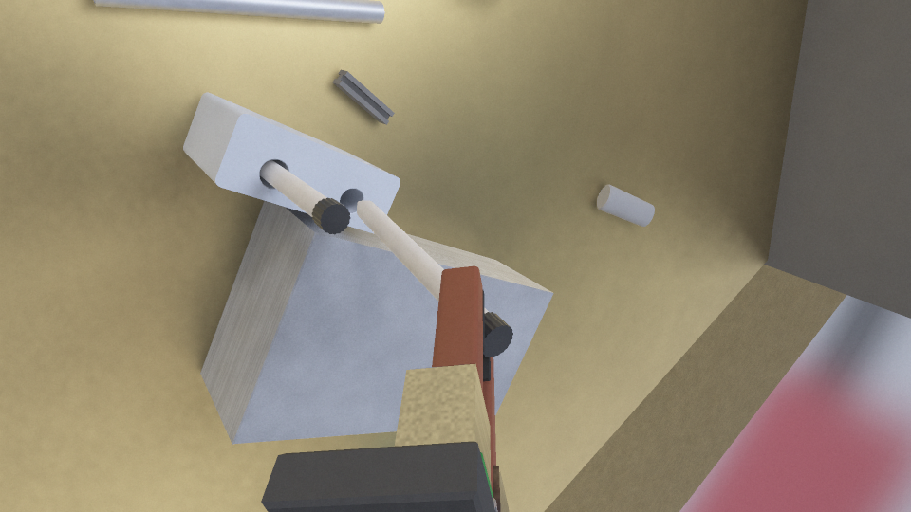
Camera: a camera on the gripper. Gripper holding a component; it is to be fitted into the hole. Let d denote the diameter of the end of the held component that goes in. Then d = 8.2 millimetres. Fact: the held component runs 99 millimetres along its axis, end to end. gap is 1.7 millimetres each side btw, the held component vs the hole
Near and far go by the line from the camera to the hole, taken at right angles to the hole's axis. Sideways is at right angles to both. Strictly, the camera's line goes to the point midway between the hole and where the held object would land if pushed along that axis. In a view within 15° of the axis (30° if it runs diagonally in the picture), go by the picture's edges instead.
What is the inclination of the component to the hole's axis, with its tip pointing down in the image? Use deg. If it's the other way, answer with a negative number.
-7
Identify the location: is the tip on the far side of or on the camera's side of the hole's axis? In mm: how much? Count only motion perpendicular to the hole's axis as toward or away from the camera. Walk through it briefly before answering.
Tip at (359, 203), hole at (352, 201)
Gap along the axis ≈ 17.1 mm
Pushed straight in, it lands at (341, 191)
Its miss has a component of 14.4 px towards the camera
Scale that way ≈ 1.99 px/mm
Offset = 14.4 / 1.99 = 7.2 mm
=> camera's side, 7.2 mm
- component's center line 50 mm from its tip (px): (413, 257)
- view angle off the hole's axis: 32 degrees
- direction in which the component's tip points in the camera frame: [-0.51, -0.45, 0.73]
